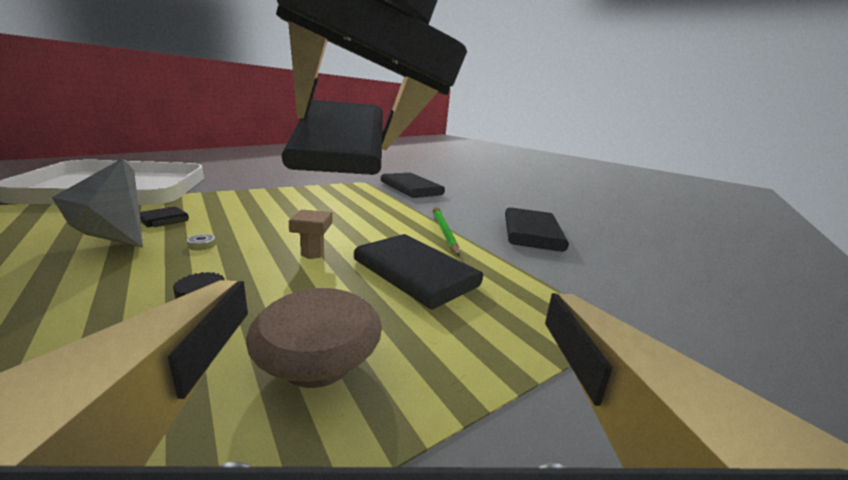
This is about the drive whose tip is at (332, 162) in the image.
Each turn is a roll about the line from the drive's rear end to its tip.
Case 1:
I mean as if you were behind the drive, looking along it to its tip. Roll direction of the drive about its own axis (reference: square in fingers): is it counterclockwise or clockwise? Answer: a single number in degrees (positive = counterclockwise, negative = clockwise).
-18
